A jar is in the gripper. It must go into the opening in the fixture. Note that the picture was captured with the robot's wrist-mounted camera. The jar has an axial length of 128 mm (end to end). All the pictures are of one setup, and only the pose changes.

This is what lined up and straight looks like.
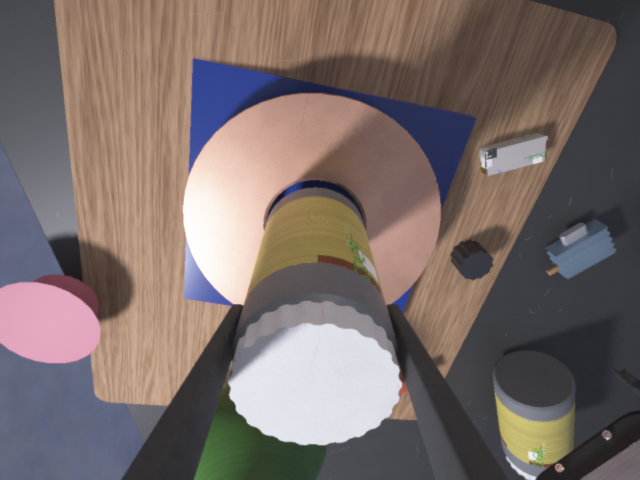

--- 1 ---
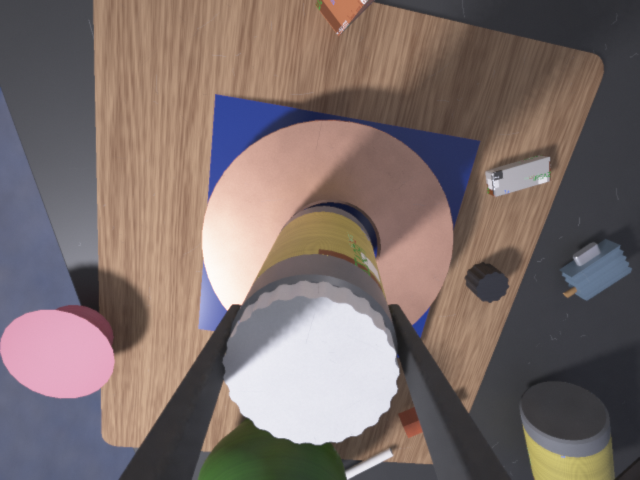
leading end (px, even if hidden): (323, 252)

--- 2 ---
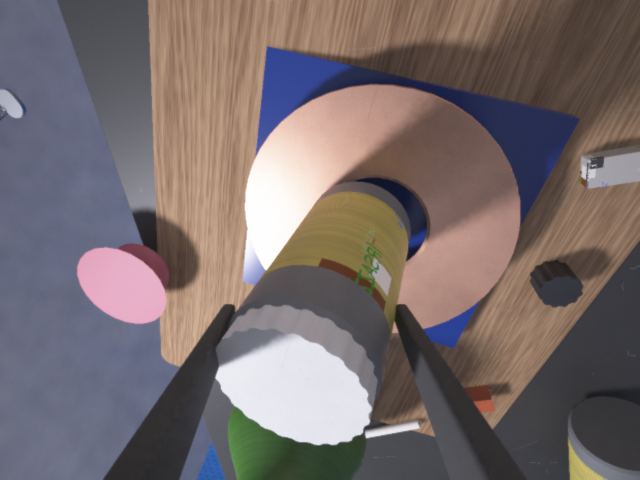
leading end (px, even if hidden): (359, 227)

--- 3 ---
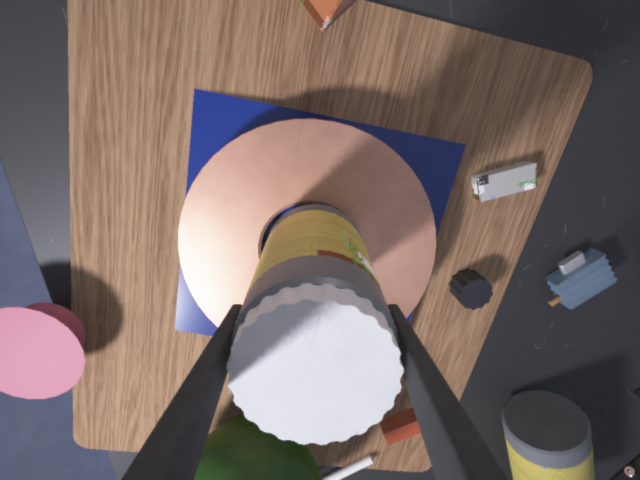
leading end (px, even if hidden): (314, 250)

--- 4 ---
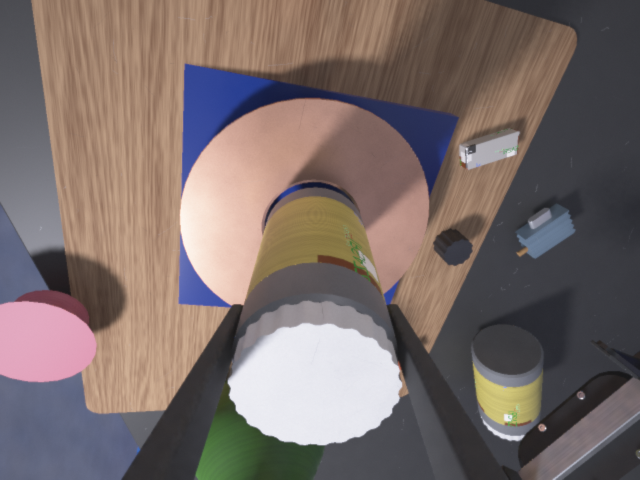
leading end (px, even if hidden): (314, 233)

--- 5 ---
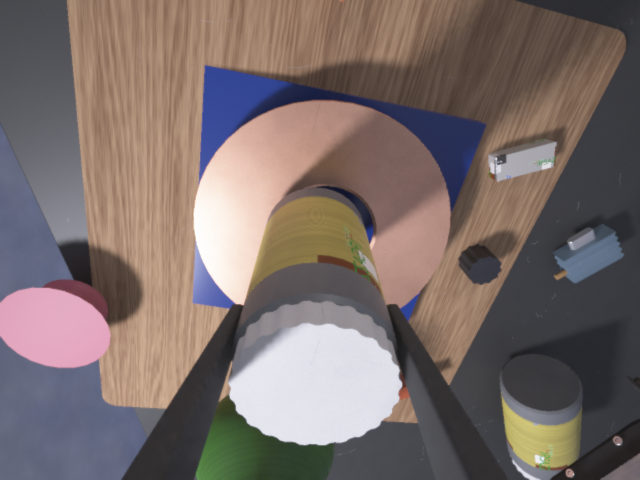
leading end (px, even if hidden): (314, 233)

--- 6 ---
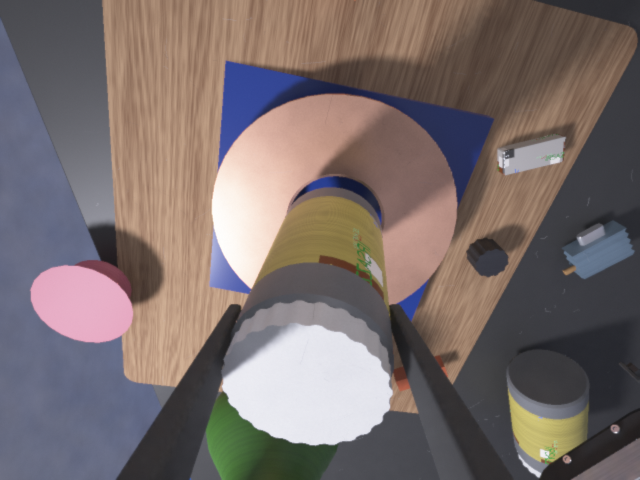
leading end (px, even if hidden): (331, 233)

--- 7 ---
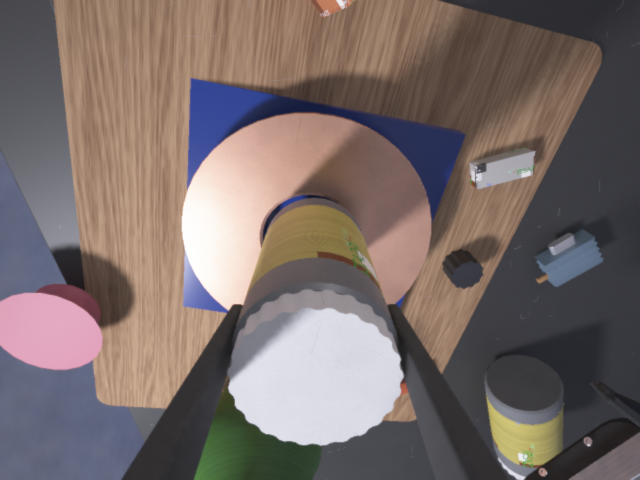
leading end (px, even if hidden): (314, 244)
